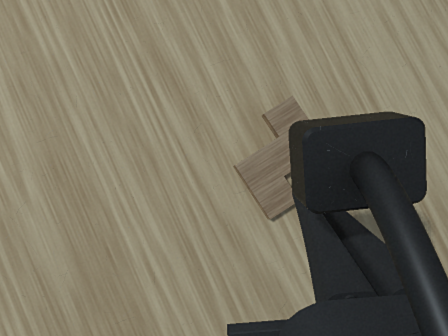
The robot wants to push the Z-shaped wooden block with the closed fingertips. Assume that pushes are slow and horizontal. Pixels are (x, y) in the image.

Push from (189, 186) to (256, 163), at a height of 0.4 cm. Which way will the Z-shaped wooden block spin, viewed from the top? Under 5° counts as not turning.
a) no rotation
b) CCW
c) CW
a

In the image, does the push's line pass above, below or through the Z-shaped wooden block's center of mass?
Through it

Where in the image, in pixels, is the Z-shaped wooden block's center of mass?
(280, 157)

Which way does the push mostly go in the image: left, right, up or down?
right
